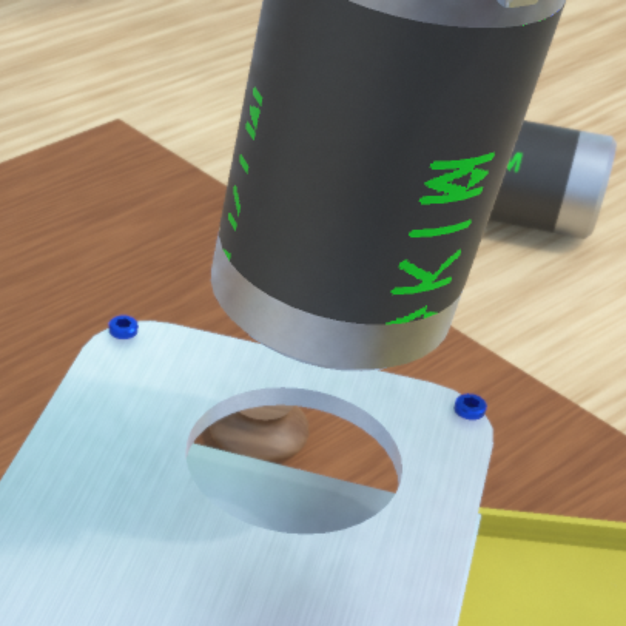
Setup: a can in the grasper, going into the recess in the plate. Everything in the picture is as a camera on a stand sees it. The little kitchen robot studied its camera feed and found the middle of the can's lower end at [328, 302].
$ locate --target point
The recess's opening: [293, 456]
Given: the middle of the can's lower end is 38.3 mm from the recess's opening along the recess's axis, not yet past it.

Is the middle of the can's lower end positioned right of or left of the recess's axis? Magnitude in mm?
right, 2.0 mm
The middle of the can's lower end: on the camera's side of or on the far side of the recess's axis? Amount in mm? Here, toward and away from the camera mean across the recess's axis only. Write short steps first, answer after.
Leading end at [328, 302], recess at [293, 456]
Gap along the axis ≈ 38.3 mm
Pushed straight in, it lands at [301, 480]
Its miss has a component of 22.3 px towards the camera
Scale that way ≈ 3.8 px/mm
Offset = 22.3 / 3.8 = 5.9 mm
=> camera's side, 5.9 mm
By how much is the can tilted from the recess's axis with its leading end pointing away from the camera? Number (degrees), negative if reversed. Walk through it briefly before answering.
If it were straight, the can would be seen about 55° from end-on
It's seen about 56° from end-on
Its back end leans 56 - 55 = 1° away from the camera, so its leading end points towards the camera
=> -1
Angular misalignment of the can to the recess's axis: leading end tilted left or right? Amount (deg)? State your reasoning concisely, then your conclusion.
Leading end at [328, 302]
30 mm back along its center line: [375, 129]
If it were straight, that would be at [354, 128]
The difference has a component of 21.2 px right
At about 7.19 px/mm, that's 21.2 / 7.19 = 2.9 mm
Its back end leans asin(2.9 / 30) = 6° that way, so its leading end points left
=> left, 6°
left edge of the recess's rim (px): [187, 441]
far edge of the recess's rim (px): [303, 388]
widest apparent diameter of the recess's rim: 217 px
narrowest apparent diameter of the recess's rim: 145 px
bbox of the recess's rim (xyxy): [186, 387, 402, 534]
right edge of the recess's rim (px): [402, 471]
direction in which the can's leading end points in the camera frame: [-0.12, 0.73, 0.68]
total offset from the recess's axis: 6.2 mm
